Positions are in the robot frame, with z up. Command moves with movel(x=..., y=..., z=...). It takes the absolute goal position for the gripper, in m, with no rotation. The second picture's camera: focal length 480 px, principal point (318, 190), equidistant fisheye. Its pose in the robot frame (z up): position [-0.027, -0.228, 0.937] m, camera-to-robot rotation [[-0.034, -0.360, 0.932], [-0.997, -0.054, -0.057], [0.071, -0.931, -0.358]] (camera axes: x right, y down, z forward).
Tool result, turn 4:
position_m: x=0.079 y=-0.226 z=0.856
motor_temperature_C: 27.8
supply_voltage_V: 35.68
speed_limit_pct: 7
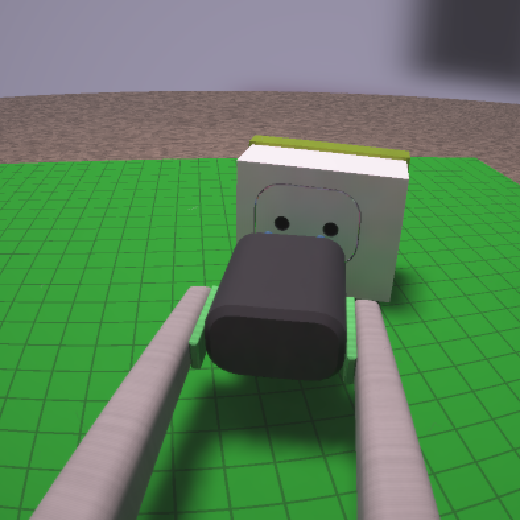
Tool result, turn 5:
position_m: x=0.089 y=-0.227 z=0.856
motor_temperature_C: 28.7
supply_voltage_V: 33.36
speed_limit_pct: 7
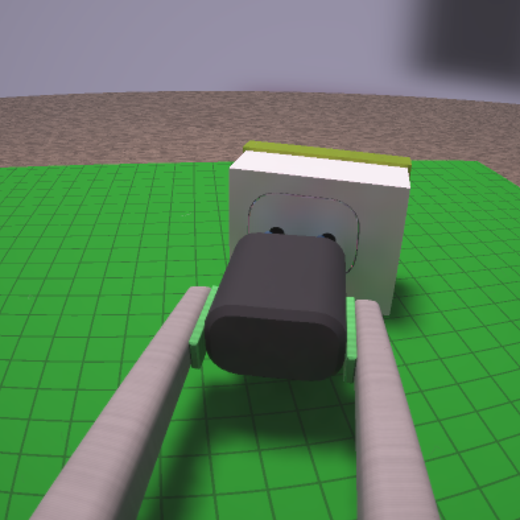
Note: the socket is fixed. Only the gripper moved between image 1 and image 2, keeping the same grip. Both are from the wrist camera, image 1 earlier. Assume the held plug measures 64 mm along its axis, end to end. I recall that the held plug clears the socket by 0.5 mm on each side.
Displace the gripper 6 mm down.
movel(x=0.089, y=-0.227, z=0.850)
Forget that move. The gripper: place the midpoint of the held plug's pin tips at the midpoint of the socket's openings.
movel(x=0.090, y=-0.230, z=0.856)
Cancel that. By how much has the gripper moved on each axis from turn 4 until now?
x=0.010 y=-0.001 z=0.000
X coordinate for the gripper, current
0.089
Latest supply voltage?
33.36 V
